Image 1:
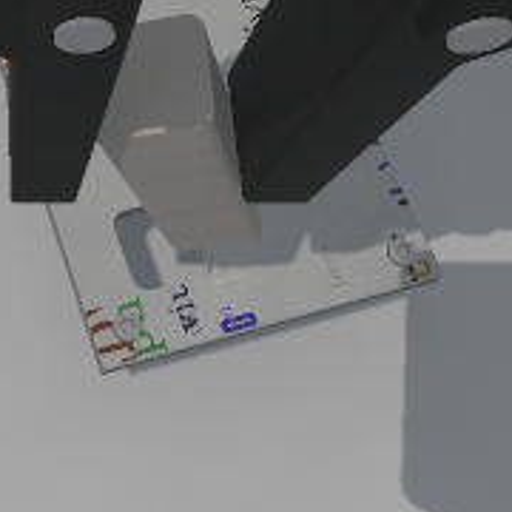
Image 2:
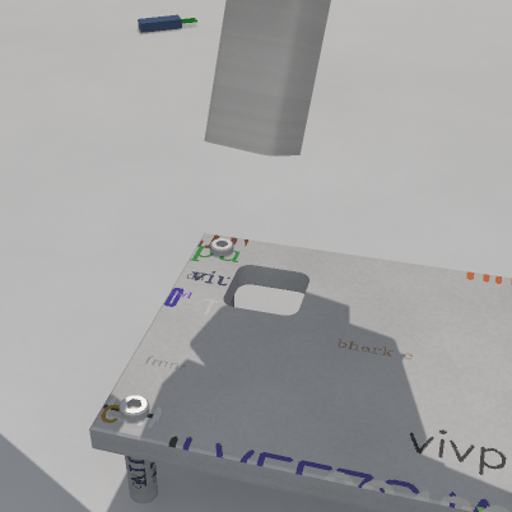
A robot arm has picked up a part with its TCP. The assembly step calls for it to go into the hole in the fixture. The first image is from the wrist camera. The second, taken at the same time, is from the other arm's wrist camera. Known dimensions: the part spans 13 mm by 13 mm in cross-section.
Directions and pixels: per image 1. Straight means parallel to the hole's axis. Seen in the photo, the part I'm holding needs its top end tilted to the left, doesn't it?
No
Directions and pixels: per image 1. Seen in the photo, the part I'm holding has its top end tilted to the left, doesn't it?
Yes
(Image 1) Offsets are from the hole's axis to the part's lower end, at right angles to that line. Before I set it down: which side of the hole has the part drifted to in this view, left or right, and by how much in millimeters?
Right, 1.0 millimeters
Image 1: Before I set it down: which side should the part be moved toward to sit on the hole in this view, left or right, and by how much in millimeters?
Left, 1.0 millimeters
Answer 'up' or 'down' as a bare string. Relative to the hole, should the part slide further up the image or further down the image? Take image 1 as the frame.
up
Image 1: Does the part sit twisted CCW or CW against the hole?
It sits twisted 15.1° CW.
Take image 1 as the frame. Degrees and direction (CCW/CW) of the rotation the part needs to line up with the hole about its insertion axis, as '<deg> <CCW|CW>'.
15.1 CCW
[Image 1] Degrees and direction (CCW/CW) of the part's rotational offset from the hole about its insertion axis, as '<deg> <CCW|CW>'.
15.1 CW
